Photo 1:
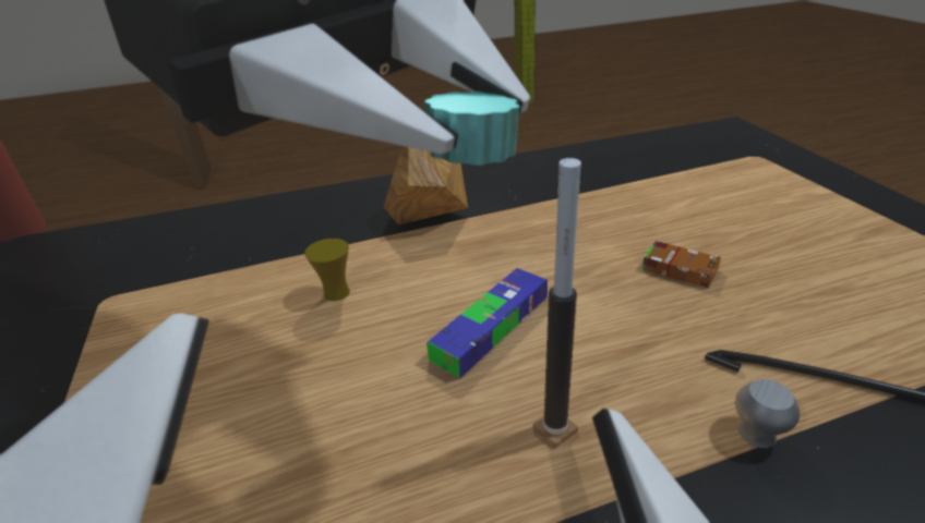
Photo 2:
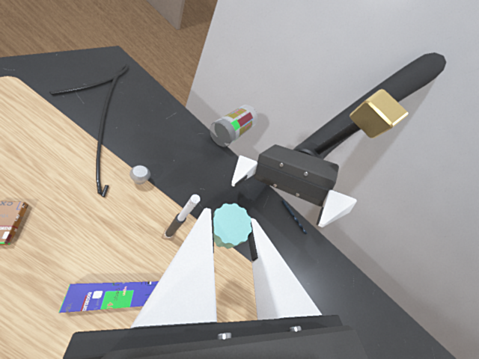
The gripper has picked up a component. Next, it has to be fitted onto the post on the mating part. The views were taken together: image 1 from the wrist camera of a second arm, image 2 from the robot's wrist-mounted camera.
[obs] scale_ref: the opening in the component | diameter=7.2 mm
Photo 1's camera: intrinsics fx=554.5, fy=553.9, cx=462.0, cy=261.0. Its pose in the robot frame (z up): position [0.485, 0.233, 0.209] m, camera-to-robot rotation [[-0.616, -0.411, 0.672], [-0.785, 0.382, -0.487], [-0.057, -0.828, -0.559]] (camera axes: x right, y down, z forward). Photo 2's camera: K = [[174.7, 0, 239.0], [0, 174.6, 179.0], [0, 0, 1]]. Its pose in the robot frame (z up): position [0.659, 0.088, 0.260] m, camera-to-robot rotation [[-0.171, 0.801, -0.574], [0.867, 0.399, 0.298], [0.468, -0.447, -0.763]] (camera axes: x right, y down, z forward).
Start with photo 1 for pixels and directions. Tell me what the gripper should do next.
Swing the component's top 4° to the left and 5° nearer to the camera, pivoting on its lower end. Move the component 3.2 cm to the right and 0.6 cm further from the camera. Then slide it straight on.
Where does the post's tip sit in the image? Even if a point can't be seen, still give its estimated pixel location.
[570, 162]
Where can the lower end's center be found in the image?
[470, 150]
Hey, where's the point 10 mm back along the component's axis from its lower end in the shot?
[471, 118]
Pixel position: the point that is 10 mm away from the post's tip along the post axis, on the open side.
[571, 133]
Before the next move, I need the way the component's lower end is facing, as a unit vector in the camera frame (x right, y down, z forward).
[-0.03, 0.87, 0.49]
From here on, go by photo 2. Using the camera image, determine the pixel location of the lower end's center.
[226, 228]
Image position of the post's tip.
[195, 198]
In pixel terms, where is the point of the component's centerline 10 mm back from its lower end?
[230, 224]
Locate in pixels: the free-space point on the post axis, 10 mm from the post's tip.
[199, 193]
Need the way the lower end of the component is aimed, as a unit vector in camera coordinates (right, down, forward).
[-0.36, 0.48, 0.80]
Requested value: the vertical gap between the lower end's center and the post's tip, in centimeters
0.8
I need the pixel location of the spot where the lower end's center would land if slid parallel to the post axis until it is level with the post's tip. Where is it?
[222, 230]
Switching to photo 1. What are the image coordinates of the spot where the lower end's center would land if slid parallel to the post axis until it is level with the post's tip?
[471, 172]
